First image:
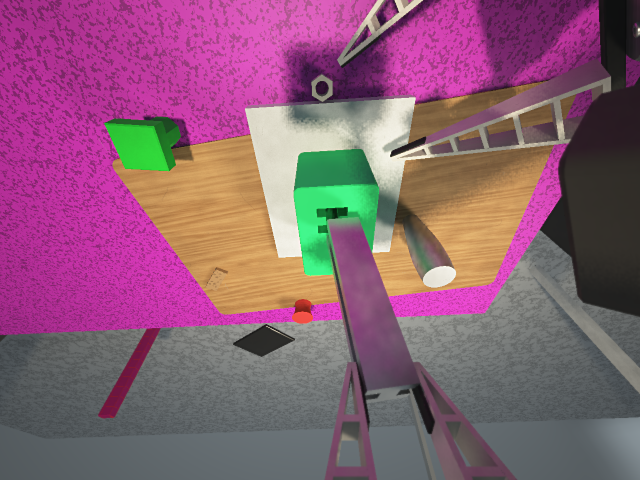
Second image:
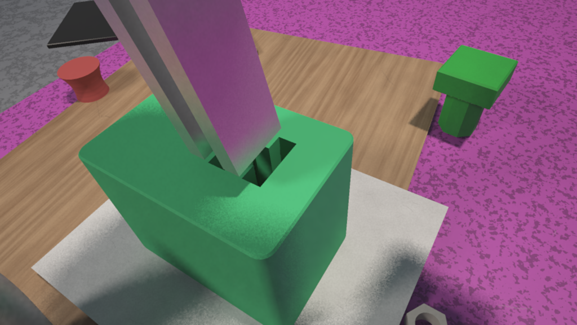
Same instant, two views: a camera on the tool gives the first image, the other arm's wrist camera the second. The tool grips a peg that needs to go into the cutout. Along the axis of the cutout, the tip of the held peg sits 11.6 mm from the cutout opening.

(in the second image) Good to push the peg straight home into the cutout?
Not yet. Tilt the peg's rear end 8.1° right, pivoting on its tip. Turn it 3.4° counterclockwise, as seen from its rear end. Shift the peg 4.8 mm right and 4.1 mm away from the camera. Then guide it straight in.
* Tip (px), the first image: (341, 229)
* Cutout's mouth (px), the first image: (332, 220)
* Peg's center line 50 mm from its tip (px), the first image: (357, 286)
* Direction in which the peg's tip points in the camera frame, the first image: [-0.13, -0.70, 0.70]
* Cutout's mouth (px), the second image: (252, 153)
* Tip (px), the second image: (235, 140)
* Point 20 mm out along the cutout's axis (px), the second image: (243, 110)
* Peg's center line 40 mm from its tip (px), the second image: (185, 33)
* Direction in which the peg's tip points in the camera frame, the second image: [0.21, 0.62, 0.76]
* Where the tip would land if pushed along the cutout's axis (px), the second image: (241, 163)
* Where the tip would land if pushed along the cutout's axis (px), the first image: (340, 220)

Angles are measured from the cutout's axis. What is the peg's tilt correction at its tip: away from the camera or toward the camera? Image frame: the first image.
The tip needs 5.8° away from the camera.

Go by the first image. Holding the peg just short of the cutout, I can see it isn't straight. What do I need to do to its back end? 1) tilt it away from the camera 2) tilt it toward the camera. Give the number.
2

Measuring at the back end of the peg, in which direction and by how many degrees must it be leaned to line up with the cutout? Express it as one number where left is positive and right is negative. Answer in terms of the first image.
+5.6°

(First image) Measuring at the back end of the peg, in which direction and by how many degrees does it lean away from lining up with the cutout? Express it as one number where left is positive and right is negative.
-5.6°
